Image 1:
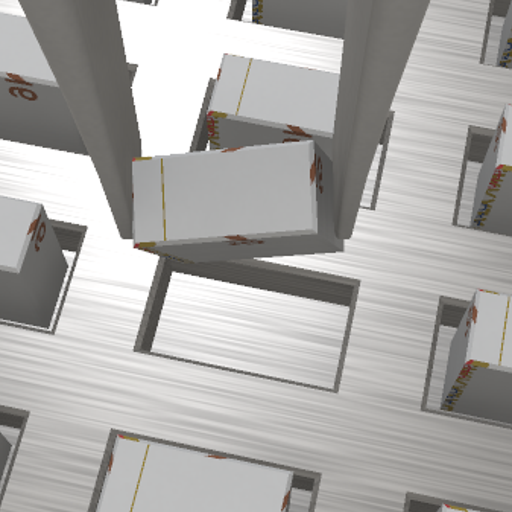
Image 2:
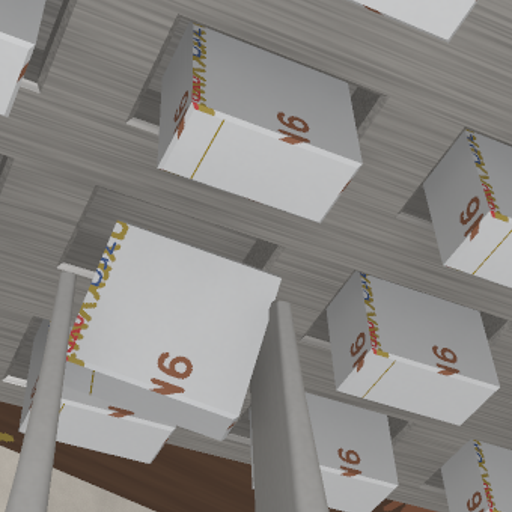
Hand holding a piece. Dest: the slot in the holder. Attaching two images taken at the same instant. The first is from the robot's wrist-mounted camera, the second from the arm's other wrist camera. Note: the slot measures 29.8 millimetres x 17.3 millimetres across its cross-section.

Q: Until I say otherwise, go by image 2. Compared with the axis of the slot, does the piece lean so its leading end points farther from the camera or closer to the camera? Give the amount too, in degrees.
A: Closer, 18°
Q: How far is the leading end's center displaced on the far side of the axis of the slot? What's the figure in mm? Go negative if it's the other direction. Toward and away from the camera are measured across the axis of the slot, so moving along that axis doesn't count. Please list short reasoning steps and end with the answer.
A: Image 2: leading end at [194, 263], slot at [169, 257]
Image 1: leading end at [261, 218], slot at [248, 315]
Let g be the gap along the axis, d the offset away from image 2's camera, and s the offset to the right in image 2
s ≈ 3.8 mm
In image 2 it looks 0.7 mm out along the axis: 0.7 g + 0.71 d - 0.01 s = 0.7
In image 1 it looks 13.9 mm out along the axis: 0.39 g - 0.91 d + 0.12 s = 13.9
Solving: g = 11.2 mm, d = -10.0 mm
Answer: -10.0
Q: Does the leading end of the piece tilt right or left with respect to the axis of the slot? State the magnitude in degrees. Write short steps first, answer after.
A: Leading end at [194, 263]
20 mm back along its center line: [149, 390]
If it were straight, that would be at [193, 373]
The difference has a component of 44.2 px left
At about 7.65 px/mm, that's 44.2 / 7.65 = 5.8 mm
Its tail end leans asin(5.8 / 20) = 17° that way, so its leading end points right
Answer: Right, 17°
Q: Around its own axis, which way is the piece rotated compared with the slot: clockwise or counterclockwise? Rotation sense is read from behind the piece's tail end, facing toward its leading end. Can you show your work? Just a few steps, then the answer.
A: Across its leading end, its midline runs from [119, 236] to [270, 290]
Matched to the slot, that would run from [122, 229] to [265, 296]
So it's rolled about 12° counterclockwise
Answer: Counterclockwise
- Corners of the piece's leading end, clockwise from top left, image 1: [185, 190], [337, 176], [341, 248], [188, 260]
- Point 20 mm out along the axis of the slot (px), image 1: [246, 256]
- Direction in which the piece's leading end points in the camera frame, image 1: [0.24, 0.00, 0.97]
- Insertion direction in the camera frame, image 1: [0.00, 0.35, 0.94]
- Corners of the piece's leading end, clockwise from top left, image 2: [122, 220], [278, 275], [263, 304], [117, 252]
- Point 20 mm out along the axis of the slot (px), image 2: [166, 355]
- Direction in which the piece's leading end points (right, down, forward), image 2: [0.29, -0.83, 0.47]
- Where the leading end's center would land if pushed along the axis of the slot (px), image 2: [195, 211]
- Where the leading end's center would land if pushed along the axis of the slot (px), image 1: [261, 253]
